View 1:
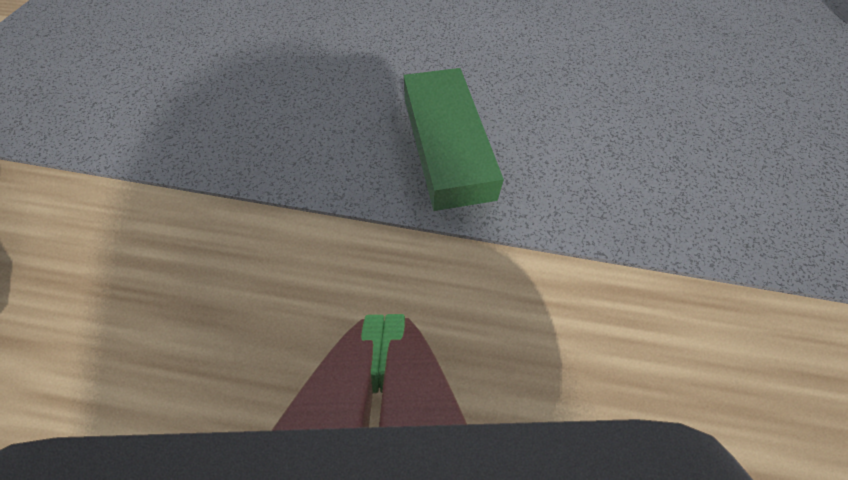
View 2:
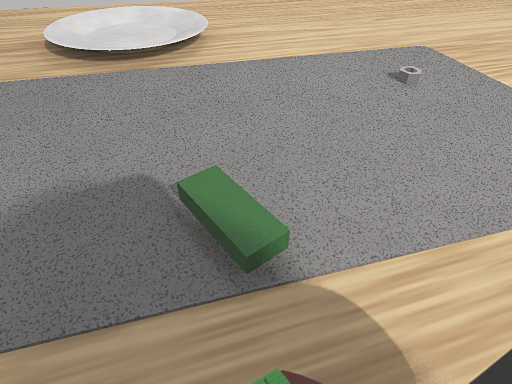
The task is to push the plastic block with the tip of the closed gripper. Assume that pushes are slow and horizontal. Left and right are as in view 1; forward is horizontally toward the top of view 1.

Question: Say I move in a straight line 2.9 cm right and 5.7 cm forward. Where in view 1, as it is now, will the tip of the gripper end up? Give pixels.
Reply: [468, 177]

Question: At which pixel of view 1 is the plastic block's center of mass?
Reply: [447, 134]

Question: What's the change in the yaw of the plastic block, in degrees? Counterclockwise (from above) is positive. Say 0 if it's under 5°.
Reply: 7
